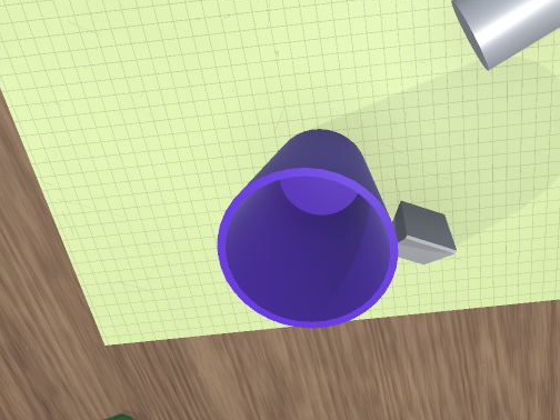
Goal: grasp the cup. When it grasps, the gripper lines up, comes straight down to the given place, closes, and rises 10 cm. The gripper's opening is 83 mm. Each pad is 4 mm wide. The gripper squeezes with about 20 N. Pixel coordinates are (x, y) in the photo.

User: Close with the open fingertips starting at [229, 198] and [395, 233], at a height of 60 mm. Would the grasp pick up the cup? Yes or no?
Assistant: Yes
